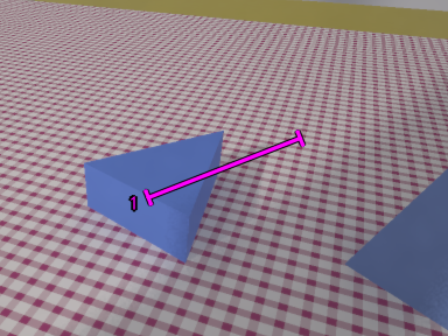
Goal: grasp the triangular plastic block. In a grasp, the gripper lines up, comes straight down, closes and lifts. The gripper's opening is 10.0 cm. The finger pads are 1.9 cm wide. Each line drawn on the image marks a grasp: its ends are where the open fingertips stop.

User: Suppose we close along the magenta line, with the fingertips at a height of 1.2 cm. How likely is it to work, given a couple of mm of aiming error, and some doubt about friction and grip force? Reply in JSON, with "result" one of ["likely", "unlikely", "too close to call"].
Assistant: {"result": "unlikely"}
